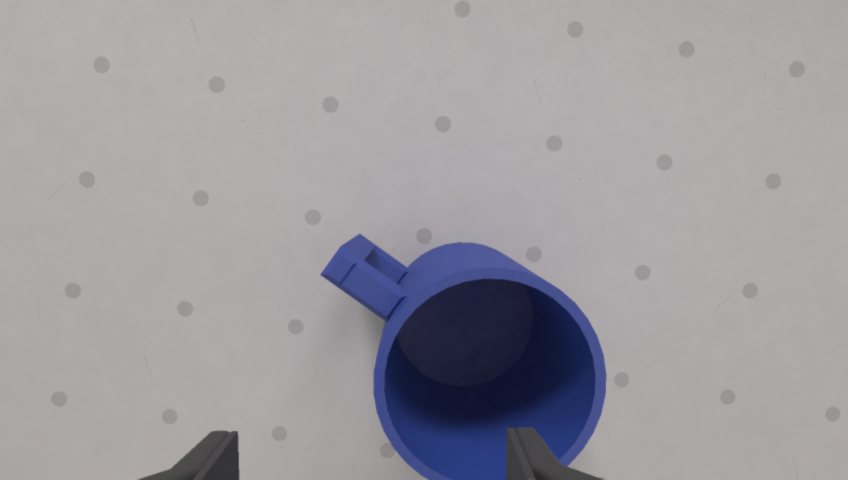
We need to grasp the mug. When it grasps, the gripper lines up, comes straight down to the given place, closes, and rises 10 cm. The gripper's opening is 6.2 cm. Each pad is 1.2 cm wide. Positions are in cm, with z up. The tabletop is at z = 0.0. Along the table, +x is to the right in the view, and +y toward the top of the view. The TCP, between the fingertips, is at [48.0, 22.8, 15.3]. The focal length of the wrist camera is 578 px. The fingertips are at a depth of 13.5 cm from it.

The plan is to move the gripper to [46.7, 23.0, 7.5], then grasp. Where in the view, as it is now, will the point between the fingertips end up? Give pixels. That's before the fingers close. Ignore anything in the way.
[351, 355]

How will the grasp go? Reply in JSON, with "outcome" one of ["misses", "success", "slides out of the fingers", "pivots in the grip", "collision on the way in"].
{"outcome": "success"}

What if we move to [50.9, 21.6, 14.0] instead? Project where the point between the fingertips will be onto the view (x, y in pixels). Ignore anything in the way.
[488, 476]

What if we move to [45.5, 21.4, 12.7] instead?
[291, 461]
